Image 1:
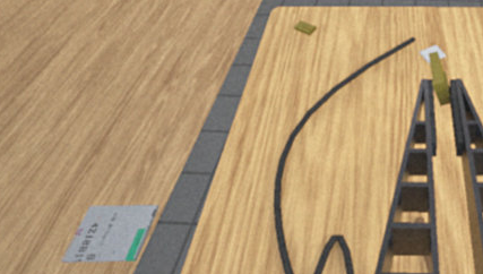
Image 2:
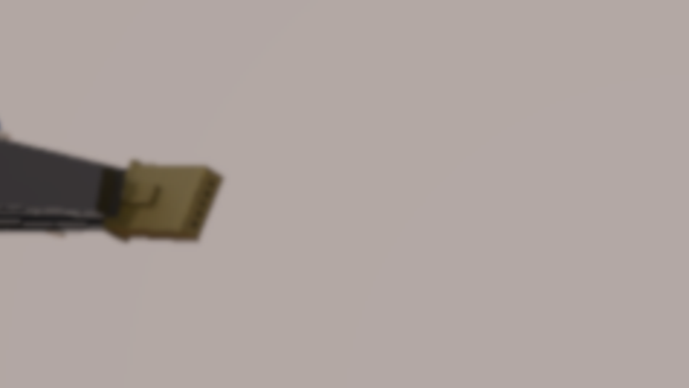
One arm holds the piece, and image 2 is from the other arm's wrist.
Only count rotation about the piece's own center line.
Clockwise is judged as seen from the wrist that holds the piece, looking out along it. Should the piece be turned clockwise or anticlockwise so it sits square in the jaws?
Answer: clockwise
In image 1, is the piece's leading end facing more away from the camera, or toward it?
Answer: away
